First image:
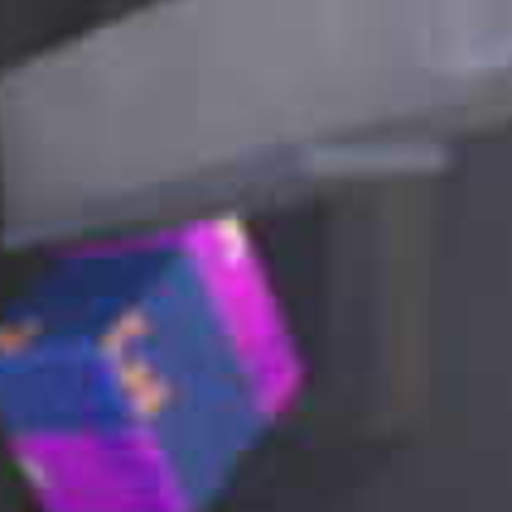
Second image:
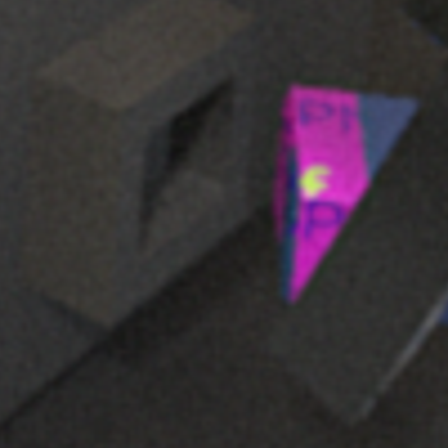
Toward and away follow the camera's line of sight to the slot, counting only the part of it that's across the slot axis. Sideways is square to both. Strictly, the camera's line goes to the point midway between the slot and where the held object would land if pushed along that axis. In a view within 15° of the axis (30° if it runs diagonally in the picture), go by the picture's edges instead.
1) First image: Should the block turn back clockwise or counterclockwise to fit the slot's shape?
clockwise

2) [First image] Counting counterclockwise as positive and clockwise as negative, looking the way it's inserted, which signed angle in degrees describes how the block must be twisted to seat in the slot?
-8°

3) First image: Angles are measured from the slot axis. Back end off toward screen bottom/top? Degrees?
Toward screen bottom, 32°

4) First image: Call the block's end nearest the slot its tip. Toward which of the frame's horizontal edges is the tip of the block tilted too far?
Toward the top edge

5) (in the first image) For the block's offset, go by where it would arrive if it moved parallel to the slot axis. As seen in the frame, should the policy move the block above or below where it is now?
Above

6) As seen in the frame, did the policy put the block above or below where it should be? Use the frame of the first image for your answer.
Below

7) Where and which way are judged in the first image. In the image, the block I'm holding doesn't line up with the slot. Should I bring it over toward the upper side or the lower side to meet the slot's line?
upper
